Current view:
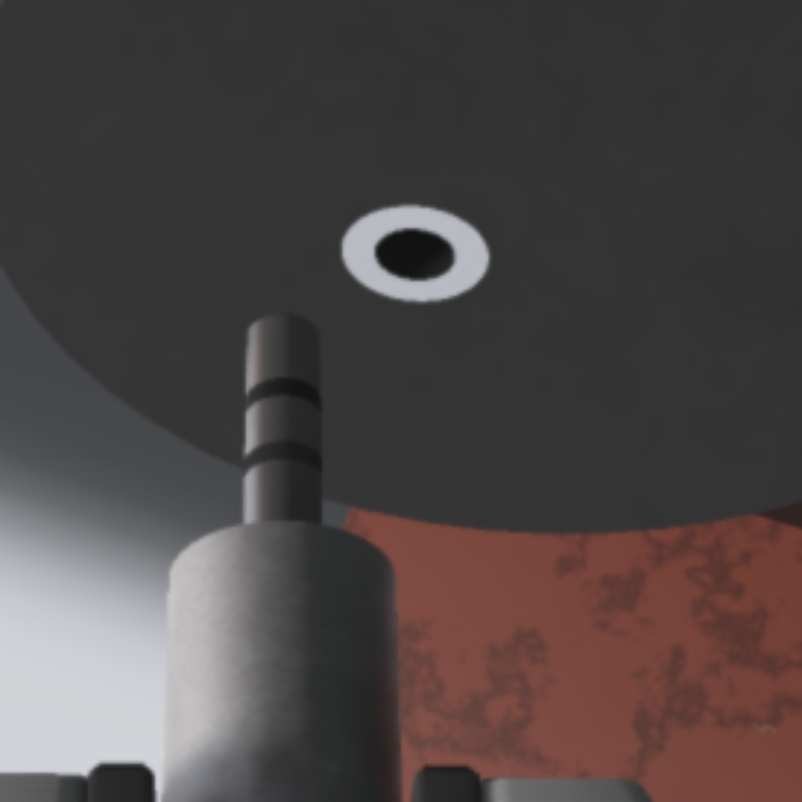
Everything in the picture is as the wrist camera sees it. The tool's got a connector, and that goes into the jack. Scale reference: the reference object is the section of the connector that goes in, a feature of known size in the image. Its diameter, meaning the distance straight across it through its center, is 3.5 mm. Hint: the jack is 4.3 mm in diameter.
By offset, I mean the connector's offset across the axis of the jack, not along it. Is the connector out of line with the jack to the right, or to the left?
left
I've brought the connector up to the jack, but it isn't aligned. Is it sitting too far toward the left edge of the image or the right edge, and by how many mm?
The left edge, 6 mm
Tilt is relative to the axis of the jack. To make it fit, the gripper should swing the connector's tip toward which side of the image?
Right
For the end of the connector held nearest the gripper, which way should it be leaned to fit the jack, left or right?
left
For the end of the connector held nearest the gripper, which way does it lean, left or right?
right
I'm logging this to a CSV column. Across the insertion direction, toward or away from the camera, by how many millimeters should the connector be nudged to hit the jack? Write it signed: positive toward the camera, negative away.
-6
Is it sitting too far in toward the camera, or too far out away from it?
Too far in toward the camera
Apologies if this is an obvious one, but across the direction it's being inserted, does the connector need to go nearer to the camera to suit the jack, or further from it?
further
